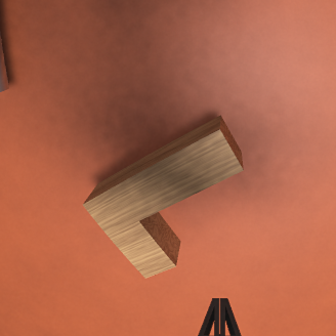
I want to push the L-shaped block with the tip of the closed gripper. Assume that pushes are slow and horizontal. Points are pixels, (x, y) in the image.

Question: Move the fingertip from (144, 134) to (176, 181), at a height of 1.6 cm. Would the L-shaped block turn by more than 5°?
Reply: Yes

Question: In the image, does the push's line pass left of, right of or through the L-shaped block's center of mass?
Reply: Right of it

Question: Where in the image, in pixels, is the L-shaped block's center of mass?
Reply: (155, 198)
